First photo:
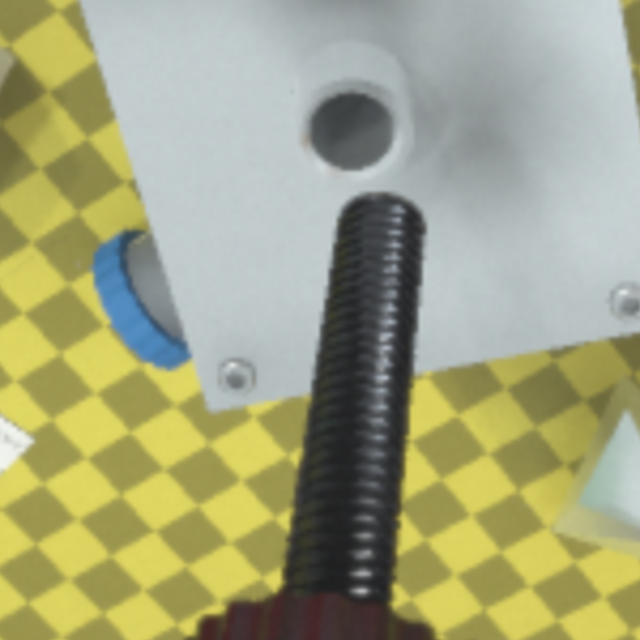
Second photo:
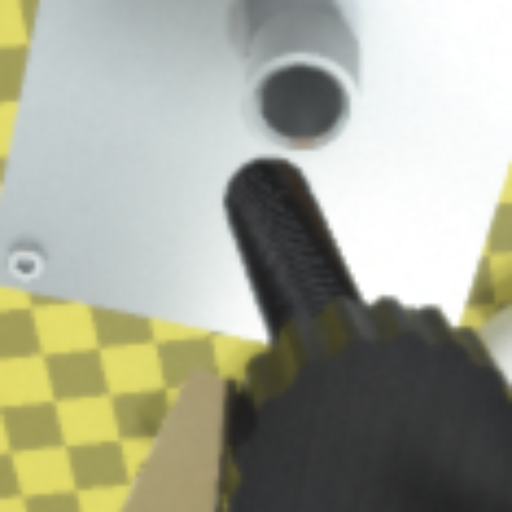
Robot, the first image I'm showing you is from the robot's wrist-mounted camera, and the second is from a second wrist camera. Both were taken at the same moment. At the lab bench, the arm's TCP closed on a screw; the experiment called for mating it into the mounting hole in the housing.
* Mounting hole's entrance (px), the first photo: (351, 135)
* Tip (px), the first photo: (382, 221)
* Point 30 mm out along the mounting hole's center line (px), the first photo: (352, 263)
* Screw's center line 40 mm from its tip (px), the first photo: (341, 549)
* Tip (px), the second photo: (266, 196)
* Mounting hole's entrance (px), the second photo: (301, 107)
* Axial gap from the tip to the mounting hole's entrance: 21.5 mm
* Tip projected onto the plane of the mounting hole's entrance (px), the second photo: (277, 97)
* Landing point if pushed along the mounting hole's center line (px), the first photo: (378, 134)
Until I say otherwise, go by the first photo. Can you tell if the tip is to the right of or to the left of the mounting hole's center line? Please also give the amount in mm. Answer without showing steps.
Right, 3.2 mm
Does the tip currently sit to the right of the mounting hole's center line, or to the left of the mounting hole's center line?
Right
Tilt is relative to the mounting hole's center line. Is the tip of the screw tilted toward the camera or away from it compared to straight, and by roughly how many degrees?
Toward the camera, 16°
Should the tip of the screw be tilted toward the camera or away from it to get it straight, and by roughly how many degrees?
Away from the camera, 16°
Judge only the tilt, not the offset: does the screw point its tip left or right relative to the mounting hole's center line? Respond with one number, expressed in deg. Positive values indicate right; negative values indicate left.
7
